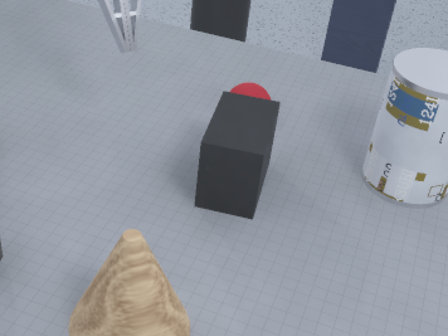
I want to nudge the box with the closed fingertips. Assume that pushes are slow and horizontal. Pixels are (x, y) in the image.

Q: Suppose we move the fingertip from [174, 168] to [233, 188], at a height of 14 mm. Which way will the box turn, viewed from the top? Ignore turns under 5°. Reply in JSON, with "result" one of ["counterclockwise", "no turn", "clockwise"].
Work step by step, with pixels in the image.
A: In the image, it goes mostly right.
The center of mass is at [237, 153]. Projected to the push's height, it's at [235, 171].
The push's line passes below the center of mass.
Pushing right, below the center of mass, turns it counterclockwise.
Answer: {"result": "counterclockwise"}
